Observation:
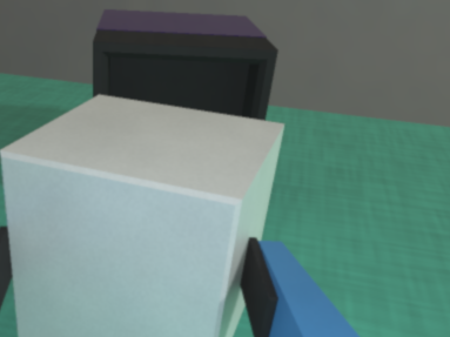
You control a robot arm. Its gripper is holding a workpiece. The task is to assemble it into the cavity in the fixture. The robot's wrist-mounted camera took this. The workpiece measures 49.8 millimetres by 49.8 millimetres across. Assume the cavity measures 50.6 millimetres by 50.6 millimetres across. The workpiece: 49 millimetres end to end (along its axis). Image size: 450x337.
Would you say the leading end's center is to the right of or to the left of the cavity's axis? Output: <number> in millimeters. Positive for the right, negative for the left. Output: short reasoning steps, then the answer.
Leading end at [179, 195], cavity at [177, 136]
Gap along the axis ≈ 48.1 mm
Pushed straight in, it lands at [171, 137]
Its miss has a component of 5.7 px to the left
Scale that way ≈ 2.82 px/mm
Offset = 5.7 / 2.82 = 2.0 mm
Answer: -2.0
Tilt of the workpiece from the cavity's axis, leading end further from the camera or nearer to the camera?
further
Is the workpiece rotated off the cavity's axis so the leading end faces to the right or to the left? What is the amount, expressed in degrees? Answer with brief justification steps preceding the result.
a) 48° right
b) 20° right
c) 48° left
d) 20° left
Leading end at [179, 195]
30 mm back along its center line: [140, 243]
If it were straight, that would be at [186, 250]
The difference has a component of 44.0 px to the left
At about 4.18 px/mm, that's 44.0 / 4.18 = 10.5 mm
Its back end leans asin(10.5 / 30) = 20° that way, so its leading end points to the right
Answer: b
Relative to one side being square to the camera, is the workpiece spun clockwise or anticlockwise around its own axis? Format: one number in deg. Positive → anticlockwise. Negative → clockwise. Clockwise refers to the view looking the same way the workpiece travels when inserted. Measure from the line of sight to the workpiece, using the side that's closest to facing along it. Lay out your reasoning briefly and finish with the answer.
Across its leading end, its midline runs from [102, 179] to [263, 213]
Square to the camera, that would run from [113, 142] to [244, 248]
So it's rolled about 30° anticlockwise
Answer: 30
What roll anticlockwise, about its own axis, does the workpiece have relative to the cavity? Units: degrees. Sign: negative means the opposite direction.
0
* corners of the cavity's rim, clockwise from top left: [107, 58], [260, 65], [237, 203], [105, 197]
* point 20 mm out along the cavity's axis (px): [180, 157]
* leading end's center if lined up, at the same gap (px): [186, 194]
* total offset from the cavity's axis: 2.0 mm
